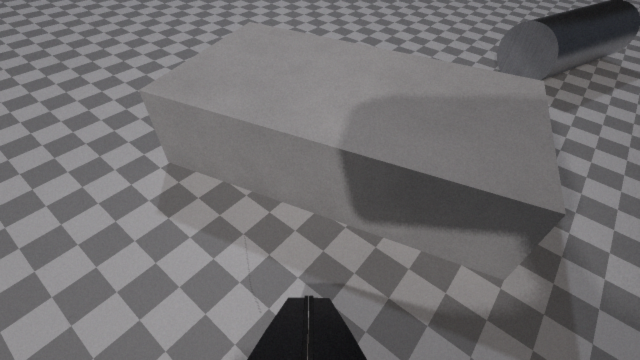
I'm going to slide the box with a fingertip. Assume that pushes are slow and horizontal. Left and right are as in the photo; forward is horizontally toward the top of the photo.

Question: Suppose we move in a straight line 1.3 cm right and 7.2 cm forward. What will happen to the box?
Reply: It slides along with almost no turn.

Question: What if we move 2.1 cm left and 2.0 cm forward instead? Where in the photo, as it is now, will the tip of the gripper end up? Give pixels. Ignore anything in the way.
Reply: (250, 250)

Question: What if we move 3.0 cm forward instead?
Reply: (310, 230)

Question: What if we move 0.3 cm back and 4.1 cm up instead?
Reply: (309, 243)

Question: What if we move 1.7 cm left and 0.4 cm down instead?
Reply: (255, 312)
